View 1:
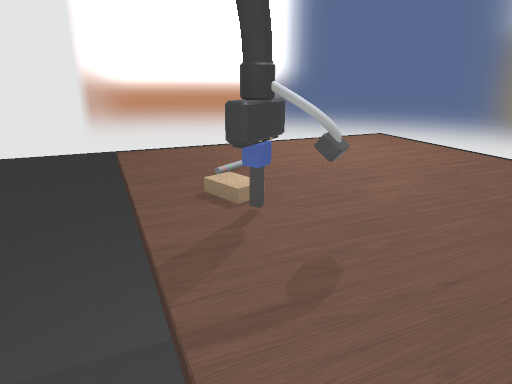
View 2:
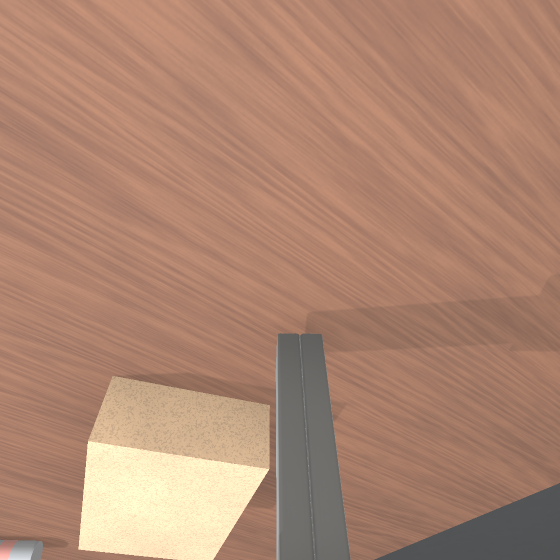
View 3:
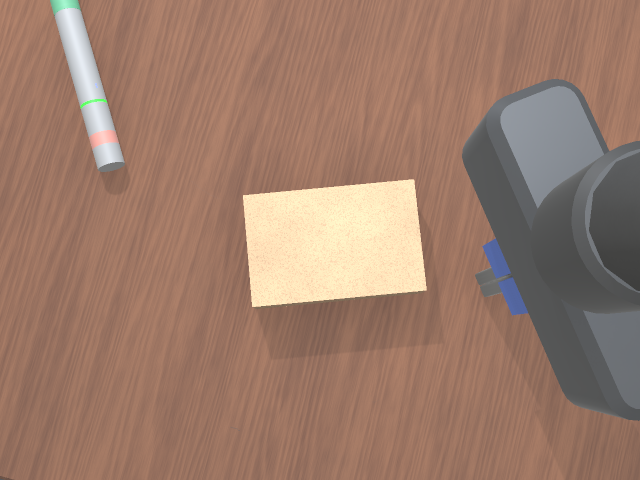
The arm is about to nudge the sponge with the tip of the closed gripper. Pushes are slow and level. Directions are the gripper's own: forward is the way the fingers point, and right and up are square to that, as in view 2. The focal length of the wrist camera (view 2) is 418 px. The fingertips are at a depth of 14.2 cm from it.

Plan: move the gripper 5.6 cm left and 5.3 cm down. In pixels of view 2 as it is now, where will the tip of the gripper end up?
(154, 435)

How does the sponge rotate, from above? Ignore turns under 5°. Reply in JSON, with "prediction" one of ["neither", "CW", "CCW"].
{"prediction": "CCW"}

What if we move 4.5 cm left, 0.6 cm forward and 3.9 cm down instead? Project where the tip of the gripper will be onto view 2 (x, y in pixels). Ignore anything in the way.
(180, 403)

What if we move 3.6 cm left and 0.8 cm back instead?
(188, 367)

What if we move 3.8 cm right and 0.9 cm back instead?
(416, 372)

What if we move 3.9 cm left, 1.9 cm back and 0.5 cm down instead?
(173, 406)

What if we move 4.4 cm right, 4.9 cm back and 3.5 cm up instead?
(541, 417)

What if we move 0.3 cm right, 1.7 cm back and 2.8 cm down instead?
(302, 441)
